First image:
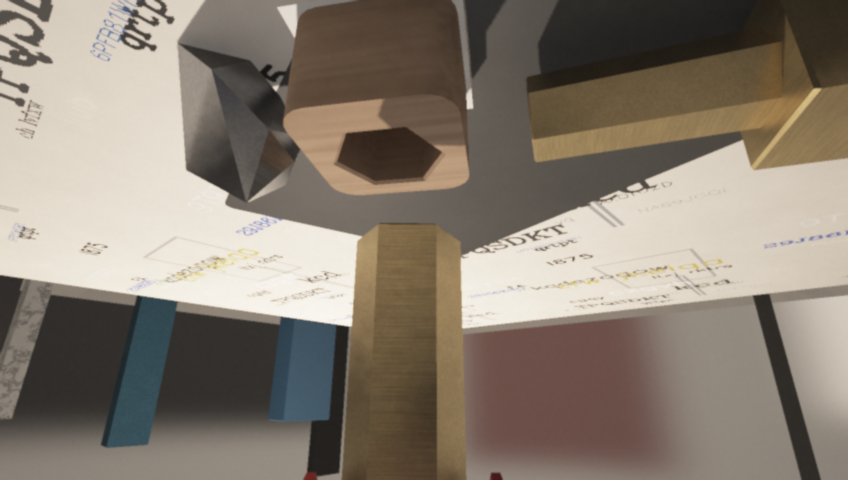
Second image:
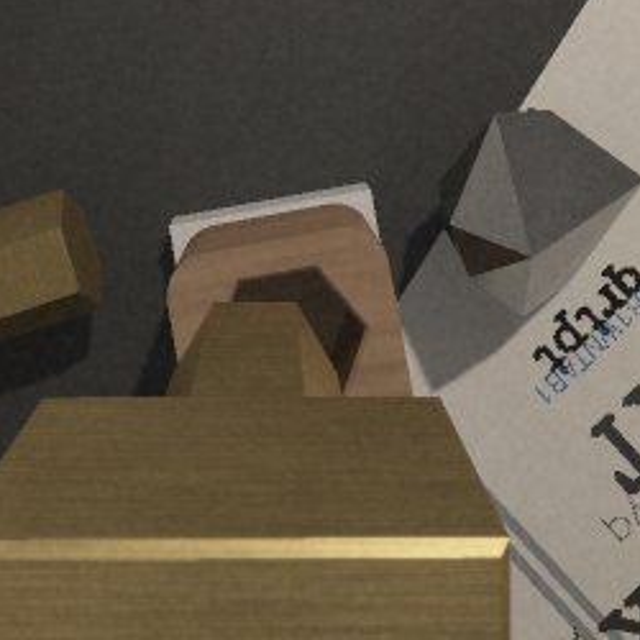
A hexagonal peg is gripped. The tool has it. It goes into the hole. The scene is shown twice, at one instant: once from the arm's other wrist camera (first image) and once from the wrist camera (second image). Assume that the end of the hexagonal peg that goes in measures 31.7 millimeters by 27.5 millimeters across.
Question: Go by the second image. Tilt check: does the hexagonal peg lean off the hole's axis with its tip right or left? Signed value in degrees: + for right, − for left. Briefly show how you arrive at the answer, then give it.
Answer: Tip at (254, 372)
50 mm back along its center line: (247, 497)
If it were straight, that would be at (247, 497)
The difference has a component of 0.0 px left
At about 7.26 px/mm, that's 0.0 / 7.26 = 0.0 mm
Its tail end leans asin(0.0 / 50) = 0° that way
Answer: 0
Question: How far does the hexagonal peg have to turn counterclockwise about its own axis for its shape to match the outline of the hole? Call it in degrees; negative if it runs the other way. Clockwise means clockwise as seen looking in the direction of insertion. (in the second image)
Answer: 10
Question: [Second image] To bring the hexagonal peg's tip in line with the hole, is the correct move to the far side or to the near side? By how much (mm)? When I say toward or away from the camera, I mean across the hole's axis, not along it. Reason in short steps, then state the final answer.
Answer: The second image: tip at (254, 372), hole at (288, 344)
The first image: tip at (408, 239), hole at (388, 159)
Let g be the gap along the axis, d the offset away from the second image's camera, and s the offset to the right in the second image
s ≈ -7.0 mm
In the second image it looks 4.8 mm out along the axis: 0.29 g + 0.95 d + 0.05 s = 4.8
In the first image it looks 23.7 mm out along the axis: 0.86 g - 0.51 d + 0.05 s = 23.7
Solving: g = 26.4 mm, d = -2.6 mm
Answer: Far side, 2.6 mm
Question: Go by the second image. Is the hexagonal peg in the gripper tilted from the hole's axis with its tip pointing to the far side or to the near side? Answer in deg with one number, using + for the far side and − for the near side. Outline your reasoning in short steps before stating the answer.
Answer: If it were straight, the hexagonal peg would be seen about 19° from end-on
It's seen about 19° from end-on
Its tail end leans 19 - 19 = 0°
Answer: 0
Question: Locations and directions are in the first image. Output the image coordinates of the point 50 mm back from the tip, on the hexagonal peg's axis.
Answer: (405, 415)
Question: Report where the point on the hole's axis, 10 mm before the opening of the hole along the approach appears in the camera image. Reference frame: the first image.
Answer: (387, 187)
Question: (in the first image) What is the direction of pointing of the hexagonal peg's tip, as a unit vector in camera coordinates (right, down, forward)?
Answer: [0.01, -0.94, 0.33]
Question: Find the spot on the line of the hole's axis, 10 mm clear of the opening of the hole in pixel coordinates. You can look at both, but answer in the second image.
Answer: (289, 359)
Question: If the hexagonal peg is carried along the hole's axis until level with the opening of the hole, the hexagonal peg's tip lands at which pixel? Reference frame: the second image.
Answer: (257, 332)
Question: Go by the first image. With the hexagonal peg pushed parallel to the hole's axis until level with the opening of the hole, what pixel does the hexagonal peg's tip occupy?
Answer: (410, 164)
